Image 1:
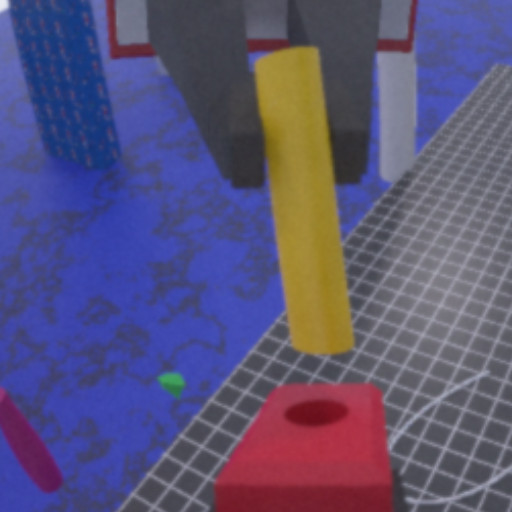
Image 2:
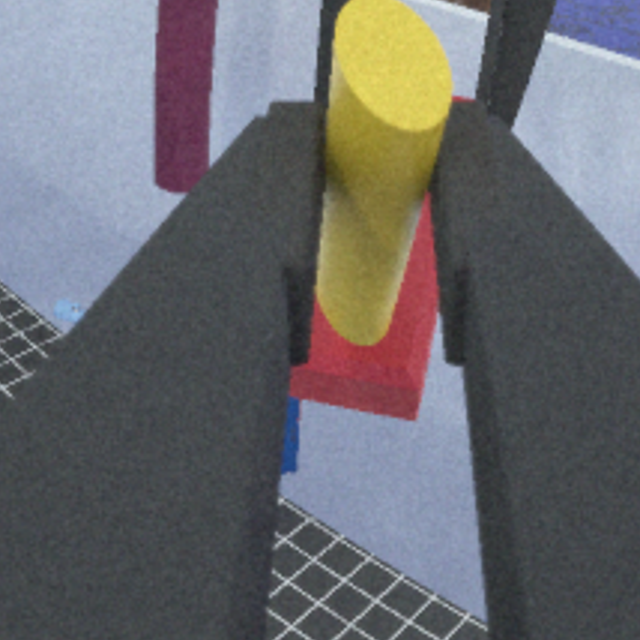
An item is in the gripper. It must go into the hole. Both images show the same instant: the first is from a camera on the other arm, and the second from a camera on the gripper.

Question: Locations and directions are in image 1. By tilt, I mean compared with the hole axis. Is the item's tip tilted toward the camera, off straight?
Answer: No.
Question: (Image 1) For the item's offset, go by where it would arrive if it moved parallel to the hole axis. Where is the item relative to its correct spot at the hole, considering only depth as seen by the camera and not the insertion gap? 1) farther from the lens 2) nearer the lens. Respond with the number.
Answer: 1
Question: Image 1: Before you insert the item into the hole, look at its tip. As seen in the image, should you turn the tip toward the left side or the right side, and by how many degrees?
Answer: The left side, 6 degrees
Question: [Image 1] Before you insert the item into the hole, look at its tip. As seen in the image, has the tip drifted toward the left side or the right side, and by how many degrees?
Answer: The right side, 6 degrees
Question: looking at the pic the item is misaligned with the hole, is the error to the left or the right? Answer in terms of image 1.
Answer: to the right
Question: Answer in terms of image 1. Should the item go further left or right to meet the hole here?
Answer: left
